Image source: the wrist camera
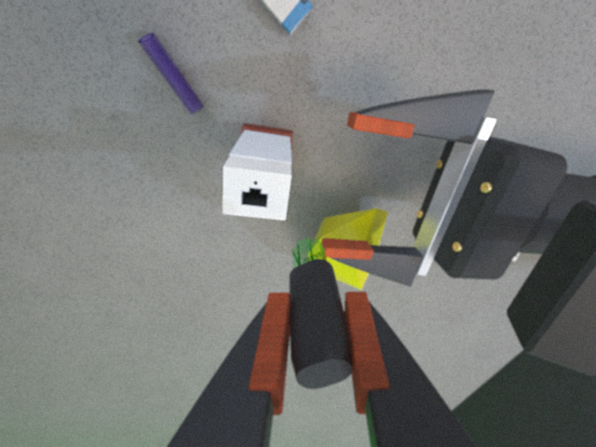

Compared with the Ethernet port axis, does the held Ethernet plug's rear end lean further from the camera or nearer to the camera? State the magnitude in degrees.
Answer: 0°
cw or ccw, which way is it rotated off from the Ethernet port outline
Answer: ccw
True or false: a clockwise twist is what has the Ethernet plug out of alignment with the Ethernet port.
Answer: False
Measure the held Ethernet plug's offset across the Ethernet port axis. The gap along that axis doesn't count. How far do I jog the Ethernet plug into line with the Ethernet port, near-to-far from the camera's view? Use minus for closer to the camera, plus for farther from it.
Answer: -7.2 mm
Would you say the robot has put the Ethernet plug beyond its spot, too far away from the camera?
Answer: Yes
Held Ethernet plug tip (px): [308, 249]
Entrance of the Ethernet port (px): [254, 199]
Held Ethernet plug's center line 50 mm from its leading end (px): [323, 369]
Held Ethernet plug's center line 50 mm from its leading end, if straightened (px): [323, 369]
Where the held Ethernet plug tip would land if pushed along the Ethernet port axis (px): [303, 214]
